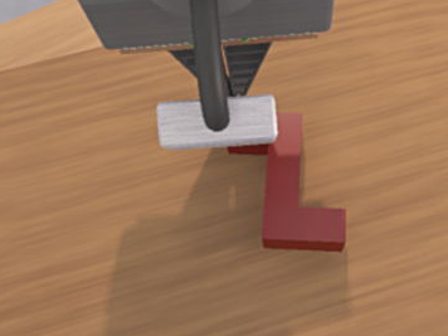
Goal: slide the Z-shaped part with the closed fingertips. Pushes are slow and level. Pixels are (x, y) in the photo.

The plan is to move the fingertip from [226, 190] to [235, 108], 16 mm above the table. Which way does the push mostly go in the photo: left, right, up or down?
up

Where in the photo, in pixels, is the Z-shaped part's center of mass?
[283, 179]

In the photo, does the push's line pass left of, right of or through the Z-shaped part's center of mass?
Left of it

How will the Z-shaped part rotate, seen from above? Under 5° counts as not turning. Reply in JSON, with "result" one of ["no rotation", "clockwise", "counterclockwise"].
{"result": "clockwise"}
